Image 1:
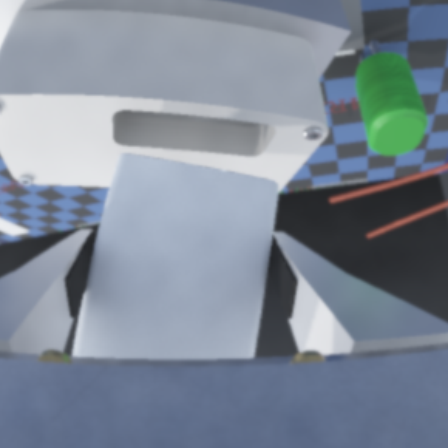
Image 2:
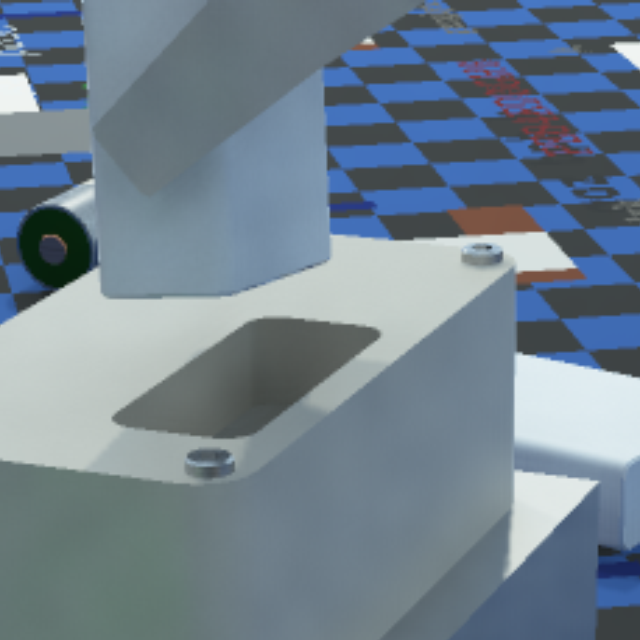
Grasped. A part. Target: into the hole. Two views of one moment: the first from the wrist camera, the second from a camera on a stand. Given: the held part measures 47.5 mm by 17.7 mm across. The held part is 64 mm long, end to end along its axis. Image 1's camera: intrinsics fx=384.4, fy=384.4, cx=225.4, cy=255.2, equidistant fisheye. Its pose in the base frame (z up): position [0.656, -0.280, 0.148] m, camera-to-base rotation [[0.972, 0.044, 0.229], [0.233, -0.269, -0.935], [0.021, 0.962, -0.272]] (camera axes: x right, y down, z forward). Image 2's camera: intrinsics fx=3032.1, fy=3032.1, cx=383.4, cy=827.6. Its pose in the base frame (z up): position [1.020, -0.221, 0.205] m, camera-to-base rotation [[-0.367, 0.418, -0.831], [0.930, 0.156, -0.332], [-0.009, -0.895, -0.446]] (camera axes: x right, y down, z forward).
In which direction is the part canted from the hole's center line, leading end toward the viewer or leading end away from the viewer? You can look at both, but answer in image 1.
toward

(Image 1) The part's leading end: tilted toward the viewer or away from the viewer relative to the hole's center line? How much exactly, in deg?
toward, 4 degrees

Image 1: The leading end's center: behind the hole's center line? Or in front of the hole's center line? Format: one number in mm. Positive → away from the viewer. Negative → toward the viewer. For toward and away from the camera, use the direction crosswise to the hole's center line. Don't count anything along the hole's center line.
3.3

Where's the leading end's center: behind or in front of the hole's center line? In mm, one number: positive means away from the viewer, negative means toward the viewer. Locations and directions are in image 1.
3.3

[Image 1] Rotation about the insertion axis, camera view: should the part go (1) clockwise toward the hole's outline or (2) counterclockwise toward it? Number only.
1

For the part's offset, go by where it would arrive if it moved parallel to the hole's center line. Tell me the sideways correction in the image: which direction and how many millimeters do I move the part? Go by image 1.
Left, 1.6 mm

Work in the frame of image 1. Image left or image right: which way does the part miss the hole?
Image right

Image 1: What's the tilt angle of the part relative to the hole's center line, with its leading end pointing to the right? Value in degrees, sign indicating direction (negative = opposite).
10

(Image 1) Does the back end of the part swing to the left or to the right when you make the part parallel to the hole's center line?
right
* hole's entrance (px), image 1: x=193, y=134
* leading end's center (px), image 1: x=197, y=176
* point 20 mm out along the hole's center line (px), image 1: x=192, y=192
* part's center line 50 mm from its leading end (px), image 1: x=165, y=344
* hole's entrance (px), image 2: x=252, y=374
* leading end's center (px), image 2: x=221, y=279
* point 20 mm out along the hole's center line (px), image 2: x=247, y=224
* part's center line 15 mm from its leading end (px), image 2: x=214, y=160
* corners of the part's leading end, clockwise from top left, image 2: x=99, y=299, x=215, y=263, x=331, y=261, x=227, y=297
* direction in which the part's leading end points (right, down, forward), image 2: [0.04, 0.96, 0.27]
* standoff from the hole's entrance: 13.1 mm
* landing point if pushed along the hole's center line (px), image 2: x=224, y=376
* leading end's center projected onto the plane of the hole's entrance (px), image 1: x=198, y=140
